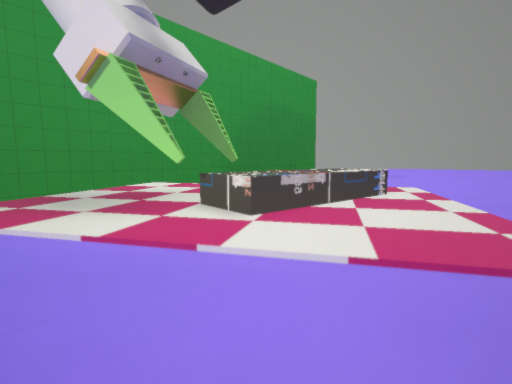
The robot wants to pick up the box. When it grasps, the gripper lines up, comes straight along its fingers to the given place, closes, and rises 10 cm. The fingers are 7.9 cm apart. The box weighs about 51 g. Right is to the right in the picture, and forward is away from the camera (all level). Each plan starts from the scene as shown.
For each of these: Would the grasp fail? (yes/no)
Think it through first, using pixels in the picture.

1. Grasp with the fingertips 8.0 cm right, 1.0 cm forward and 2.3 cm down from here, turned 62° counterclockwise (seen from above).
Open fingertips: [278, 185] and [357, 192]
Their height above the table: 0.8 cm
Way in: clear.
The fingers overlap it by 2.1 cm from their tips.
Width at the pads: 5.7 cm
Once gripped, the pads press on it head-on.
Weight: about 51 g
Center of mass: [304, 184]
The pads can hold that.
Answer: no

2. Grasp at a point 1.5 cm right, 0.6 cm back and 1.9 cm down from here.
Open fingertips: [204, 191] and [251, 182]
Their height above the table: 1.2 cm
Way in: clear.
The fingers overlap it by 1.6 cm from their tips.
They meet a corner or a slope.
That's too steep for friction to hold.
Answer: yes

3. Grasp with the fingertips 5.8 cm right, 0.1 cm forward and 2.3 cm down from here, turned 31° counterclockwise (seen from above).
Open fingertips: [275, 184] and [305, 195]
Their height above the table: 0.9 cm
Way in: a finger hits the box at [283, 175].
Answer: yes

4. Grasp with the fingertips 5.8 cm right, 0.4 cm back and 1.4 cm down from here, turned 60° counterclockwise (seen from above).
Open fingertips: [255, 176] and [331, 180]
Their height above the table: 1.8 cm
Way in: clear.
The fingers overlap it by 0.8 cm from their tips.
Width at the pads: 5.7 cm
Once gripped, the pads press on it head-on.
Weight: about 51 g
Center of mass: [304, 184]
The pads can hold that.
Answer: no

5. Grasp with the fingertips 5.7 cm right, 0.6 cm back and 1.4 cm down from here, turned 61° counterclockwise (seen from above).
Open fingertips: [253, 176] and [331, 181]
Their height above the table: 1.7 cm
Way in: clear.
The fingers overlap it by 0.9 cm from their tips.
Width at the pads: 5.7 cm
Once gripped, the pads press on it head-on.
Weight: about 51 g
Center of mass: [304, 184]
The pads can hold that.
Answer: no

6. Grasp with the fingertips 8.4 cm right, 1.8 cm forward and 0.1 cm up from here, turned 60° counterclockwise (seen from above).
Open fingertips: [283, 158] and [359, 158]
Their height above the table: 3.2 cm
Way in: clear.
Between the pads: nothing. They close 1.1 cm short of it.
Answer: yes

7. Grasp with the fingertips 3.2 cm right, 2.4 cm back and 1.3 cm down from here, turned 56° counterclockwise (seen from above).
Open fingertips: [225, 177] and [292, 183]
Their height above the table: 1.8 cm
Way in: clear.
The fingers overlap it by 0.8 cm from their tips.
Width at the pads: 5.8 cm
Once gripped, the pads press on it about 5° from head-on.
Weight: about 51 g
Center of mass: [304, 184]
The pads can hold that.
Answer: no

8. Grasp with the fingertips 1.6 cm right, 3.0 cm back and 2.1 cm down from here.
Open fingertips: [198, 199] and [251, 186]
Their height above the table: 1.0 cm
Way in: a finger hits the box at [247, 175].
Answer: yes
